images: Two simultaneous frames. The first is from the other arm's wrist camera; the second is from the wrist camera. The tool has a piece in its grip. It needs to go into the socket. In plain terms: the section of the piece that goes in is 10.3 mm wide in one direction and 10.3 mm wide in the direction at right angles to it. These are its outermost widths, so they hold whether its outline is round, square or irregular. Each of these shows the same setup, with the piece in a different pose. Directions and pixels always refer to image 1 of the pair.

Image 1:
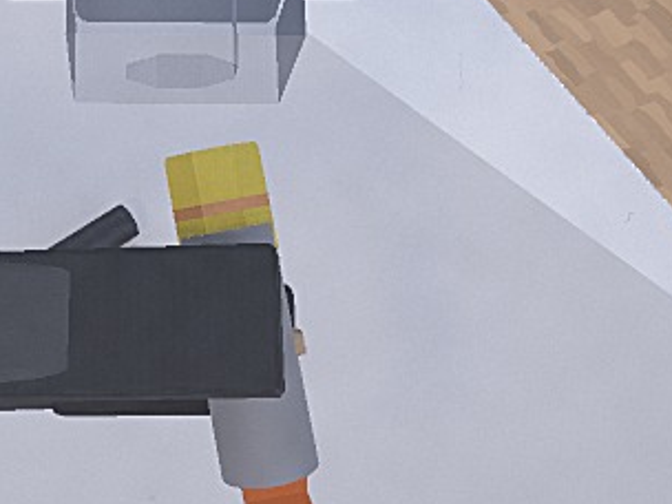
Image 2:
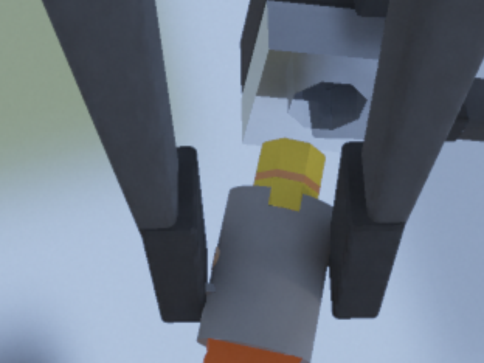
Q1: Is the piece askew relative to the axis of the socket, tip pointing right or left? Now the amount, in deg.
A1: Left, 9.7 degrees

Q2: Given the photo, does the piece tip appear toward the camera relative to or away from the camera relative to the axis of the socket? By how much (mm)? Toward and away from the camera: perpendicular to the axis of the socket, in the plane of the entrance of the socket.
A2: Away, 5.5 mm

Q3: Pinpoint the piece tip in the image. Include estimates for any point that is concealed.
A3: (210, 150)

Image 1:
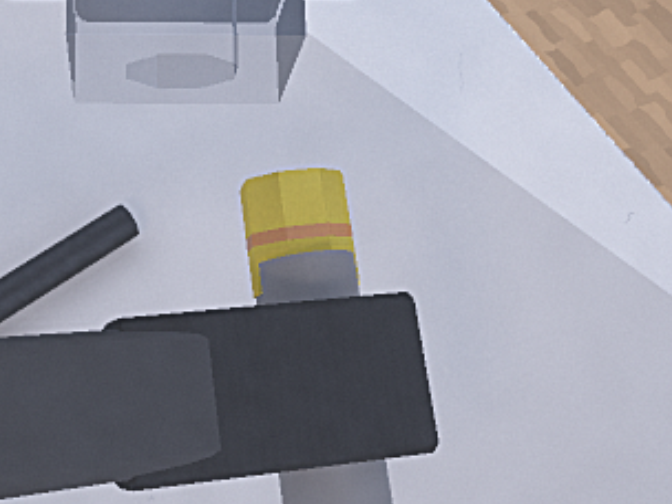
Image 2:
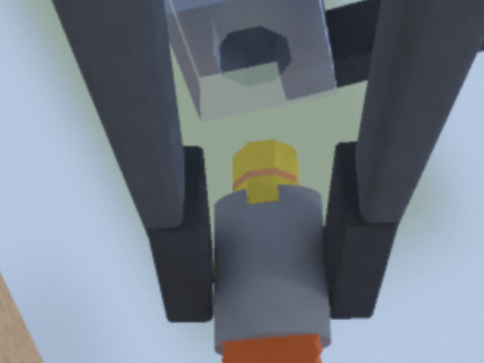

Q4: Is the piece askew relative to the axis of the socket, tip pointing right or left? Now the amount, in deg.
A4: Left, 5.7 degrees

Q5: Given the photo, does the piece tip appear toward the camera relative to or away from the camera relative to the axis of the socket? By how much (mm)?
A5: Away, 2.1 mm

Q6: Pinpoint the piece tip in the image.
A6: (290, 178)
